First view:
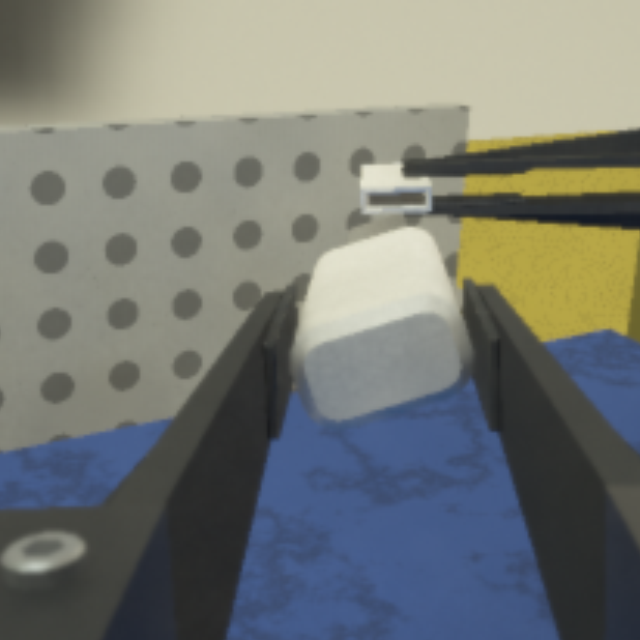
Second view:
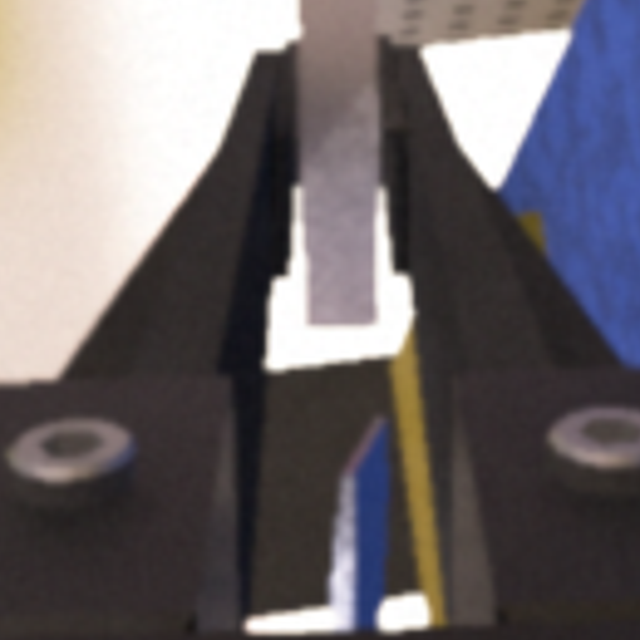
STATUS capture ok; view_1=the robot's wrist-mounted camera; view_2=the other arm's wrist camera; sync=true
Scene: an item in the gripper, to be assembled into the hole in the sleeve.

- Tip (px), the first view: (377, 222)
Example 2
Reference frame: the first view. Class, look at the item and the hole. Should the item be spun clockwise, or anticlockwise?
clockwise
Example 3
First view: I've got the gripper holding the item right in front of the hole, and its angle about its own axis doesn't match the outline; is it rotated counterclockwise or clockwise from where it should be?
It's rotated 15.7° counterclockwise from where it should be.
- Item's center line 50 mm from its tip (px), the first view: (378, 256)
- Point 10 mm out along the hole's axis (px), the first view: (397, 206)
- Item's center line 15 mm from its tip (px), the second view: (359, 578)
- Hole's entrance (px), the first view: (396, 200)
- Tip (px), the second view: (365, 444)
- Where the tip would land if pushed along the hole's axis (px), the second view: (363, 272)
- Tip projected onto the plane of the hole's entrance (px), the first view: (377, 208)
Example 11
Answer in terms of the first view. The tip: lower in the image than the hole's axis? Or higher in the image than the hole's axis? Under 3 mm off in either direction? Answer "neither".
neither
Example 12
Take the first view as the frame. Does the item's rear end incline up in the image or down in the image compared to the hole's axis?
Up
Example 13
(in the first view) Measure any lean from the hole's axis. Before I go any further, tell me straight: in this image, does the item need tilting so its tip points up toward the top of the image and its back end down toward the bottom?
Yes
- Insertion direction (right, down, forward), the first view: [-0.02, -0.24, 0.97]
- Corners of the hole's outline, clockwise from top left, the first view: (367, 194), (424, 192), (425, 205), (367, 207)
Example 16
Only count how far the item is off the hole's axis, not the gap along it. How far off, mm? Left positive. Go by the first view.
5.1 mm
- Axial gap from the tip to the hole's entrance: 18.5 mm
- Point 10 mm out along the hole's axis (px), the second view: (342, 388)
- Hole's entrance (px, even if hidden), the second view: (341, 291)
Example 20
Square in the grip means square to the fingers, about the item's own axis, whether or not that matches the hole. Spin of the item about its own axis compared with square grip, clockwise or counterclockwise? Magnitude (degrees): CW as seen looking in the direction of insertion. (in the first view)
Counterclockwise, 15.7°
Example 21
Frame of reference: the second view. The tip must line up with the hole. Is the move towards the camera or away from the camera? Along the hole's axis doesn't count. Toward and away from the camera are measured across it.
Towards
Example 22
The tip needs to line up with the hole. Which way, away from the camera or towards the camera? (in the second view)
Towards
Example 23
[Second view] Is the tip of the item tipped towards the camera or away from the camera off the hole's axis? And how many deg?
Away, 0.2°
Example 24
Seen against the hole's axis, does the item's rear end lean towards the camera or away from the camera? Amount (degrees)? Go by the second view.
Towards, 0.2°
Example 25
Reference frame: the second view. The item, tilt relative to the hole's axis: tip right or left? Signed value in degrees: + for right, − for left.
+3.0
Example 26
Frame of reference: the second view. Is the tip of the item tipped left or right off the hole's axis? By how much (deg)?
Right, 3.0°
